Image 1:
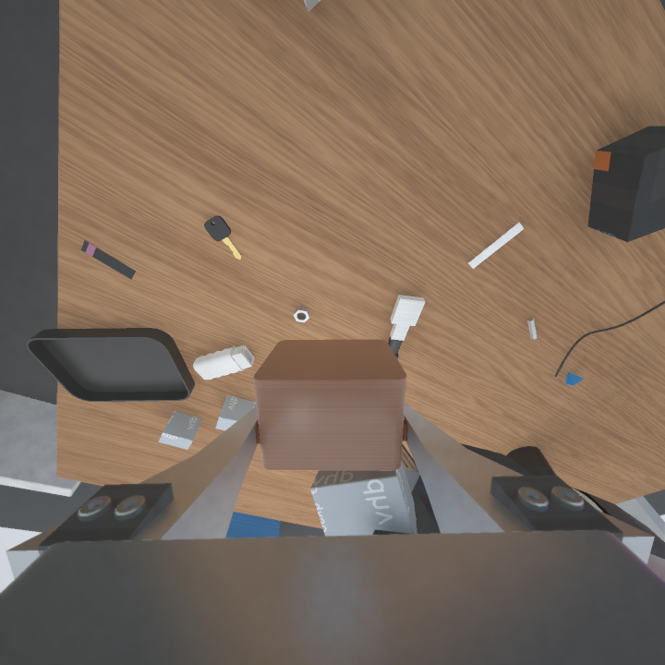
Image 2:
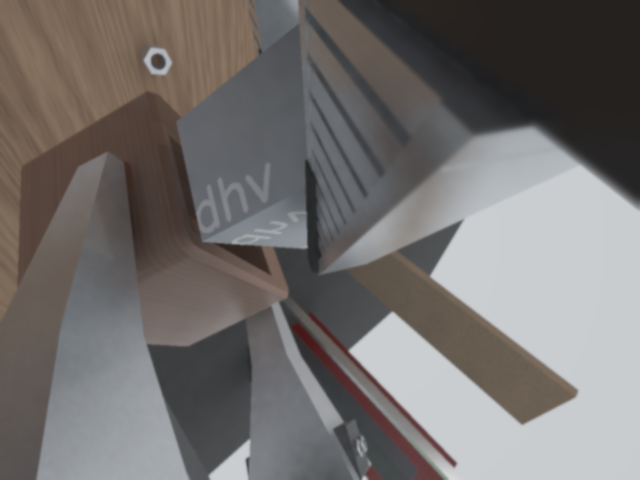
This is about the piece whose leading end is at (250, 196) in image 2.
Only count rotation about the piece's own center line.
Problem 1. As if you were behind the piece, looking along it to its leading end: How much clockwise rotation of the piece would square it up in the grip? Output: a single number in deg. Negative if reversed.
22
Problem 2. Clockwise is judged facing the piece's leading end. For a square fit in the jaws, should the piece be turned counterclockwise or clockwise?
Counterclockwise
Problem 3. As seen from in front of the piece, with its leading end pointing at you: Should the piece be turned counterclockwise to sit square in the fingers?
Yes
